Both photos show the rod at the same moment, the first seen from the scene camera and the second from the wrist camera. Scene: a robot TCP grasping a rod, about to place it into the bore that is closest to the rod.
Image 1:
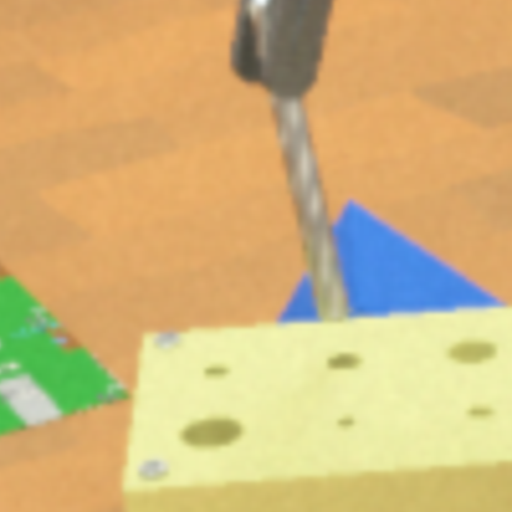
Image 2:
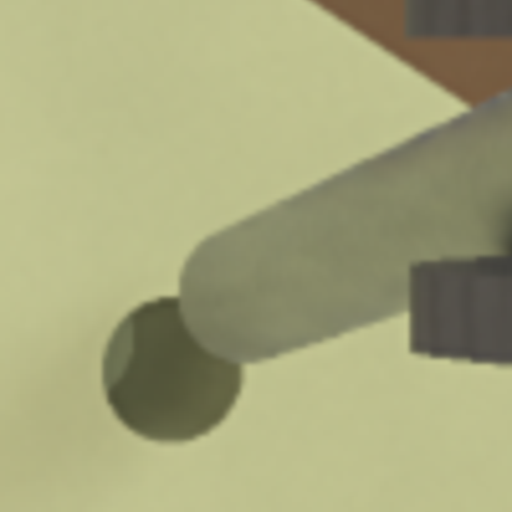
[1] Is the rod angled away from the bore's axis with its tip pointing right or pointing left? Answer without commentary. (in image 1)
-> Right
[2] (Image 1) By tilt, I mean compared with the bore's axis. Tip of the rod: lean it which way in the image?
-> Left
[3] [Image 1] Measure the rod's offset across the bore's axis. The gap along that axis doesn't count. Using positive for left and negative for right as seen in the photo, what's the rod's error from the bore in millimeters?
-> +1.0 mm
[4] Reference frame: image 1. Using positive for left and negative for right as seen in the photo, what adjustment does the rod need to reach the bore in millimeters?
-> -1.0 mm
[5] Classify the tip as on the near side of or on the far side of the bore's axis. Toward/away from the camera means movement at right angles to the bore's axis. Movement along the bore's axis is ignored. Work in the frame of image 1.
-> Far side
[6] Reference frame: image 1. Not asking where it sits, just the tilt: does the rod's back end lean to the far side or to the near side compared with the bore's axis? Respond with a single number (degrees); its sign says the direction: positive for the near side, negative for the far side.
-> -6.6
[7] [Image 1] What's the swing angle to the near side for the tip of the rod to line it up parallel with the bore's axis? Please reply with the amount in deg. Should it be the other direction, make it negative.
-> -6.6
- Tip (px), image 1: [335, 319]
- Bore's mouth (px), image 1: [344, 361]
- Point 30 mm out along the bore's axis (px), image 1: [332, 227]
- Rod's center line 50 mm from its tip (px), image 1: [283, 85]
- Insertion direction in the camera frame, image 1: [0.08, 0.87, 0.49]
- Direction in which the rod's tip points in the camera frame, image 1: [0.20, 0.90, 0.38]
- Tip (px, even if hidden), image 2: [240, 296]
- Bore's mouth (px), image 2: [173, 369]
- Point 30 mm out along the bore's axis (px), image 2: [355, 425]
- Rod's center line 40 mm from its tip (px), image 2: [472, 201]
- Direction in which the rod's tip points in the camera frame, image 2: [-0.28, 0.16, 0.95]
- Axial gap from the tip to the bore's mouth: 0.76 cm
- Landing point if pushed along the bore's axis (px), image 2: [197, 286]
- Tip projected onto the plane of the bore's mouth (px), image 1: [338, 352]
